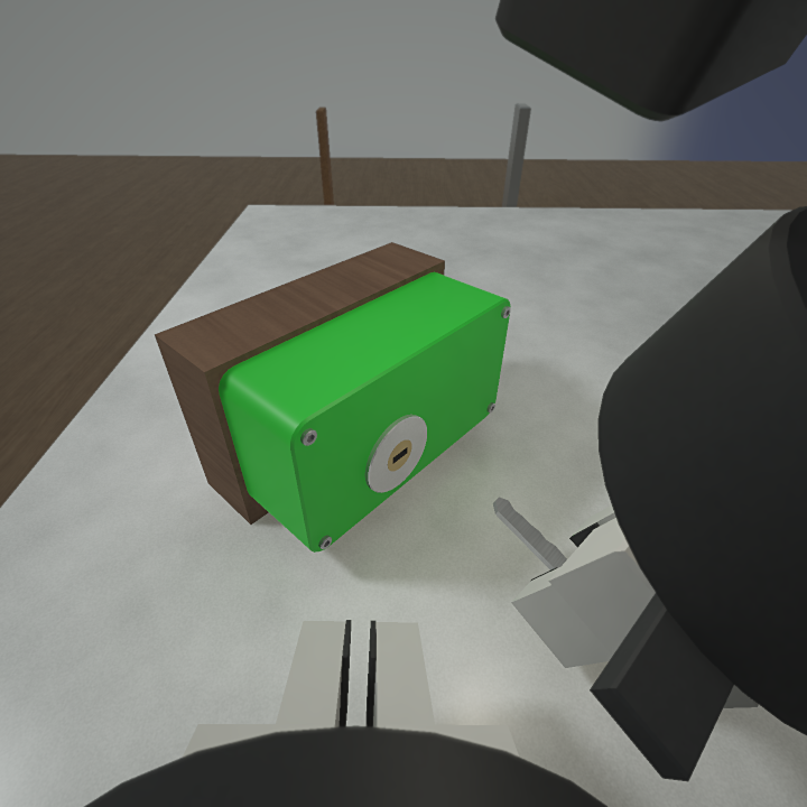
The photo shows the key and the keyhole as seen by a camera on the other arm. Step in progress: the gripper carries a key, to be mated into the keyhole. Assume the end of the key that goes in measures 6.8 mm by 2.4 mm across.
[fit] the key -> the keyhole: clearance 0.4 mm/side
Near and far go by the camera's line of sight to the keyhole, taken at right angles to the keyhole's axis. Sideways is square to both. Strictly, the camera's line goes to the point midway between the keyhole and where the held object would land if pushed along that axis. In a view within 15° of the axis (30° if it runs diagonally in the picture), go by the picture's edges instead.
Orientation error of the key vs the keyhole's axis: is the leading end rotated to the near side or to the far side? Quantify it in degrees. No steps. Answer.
17° to the near side
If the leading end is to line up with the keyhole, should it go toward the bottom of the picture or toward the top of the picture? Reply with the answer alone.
Down
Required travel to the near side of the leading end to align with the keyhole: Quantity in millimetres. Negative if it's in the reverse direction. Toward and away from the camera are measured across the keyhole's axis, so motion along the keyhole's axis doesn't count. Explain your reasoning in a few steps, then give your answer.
Leading end at [495, 500], keyhole at [399, 455]
Gap along the axis ≈ 35.2 mm
Pushed straight in, it lands at [416, 449]
Its miss has a component of 11.1 px to the far side
Scale that way ≈ 1.29 px/mm
Offset = 11.1 / 1.29 = 8.6 mm
=> 8.6
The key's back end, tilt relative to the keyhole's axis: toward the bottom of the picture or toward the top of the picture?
Down
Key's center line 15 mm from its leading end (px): [529, 534]
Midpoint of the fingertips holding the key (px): [575, 586]
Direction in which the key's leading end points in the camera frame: [-0.68, -0.68, 0.26]
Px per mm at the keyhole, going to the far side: 1.3
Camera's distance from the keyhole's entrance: 17.4 cm
